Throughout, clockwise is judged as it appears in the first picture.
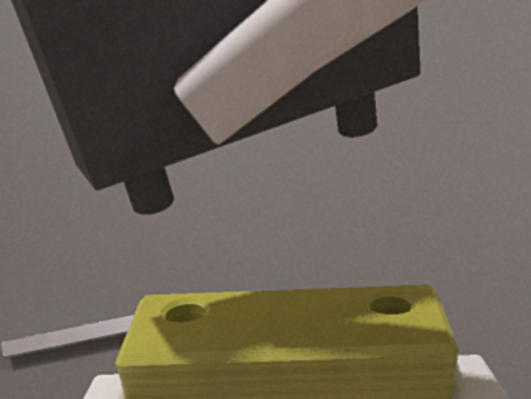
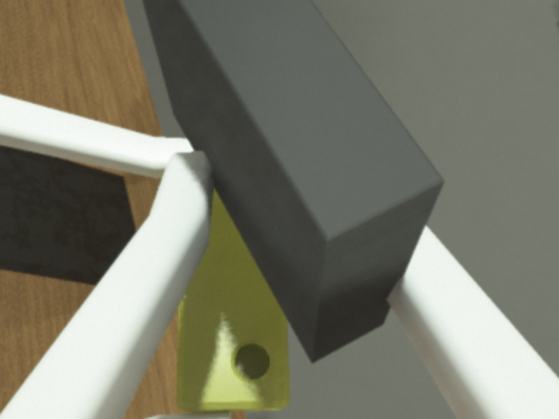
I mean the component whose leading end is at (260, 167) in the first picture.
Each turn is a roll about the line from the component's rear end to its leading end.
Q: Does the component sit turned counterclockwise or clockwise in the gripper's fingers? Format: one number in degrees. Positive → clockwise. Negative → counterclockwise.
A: -26.5
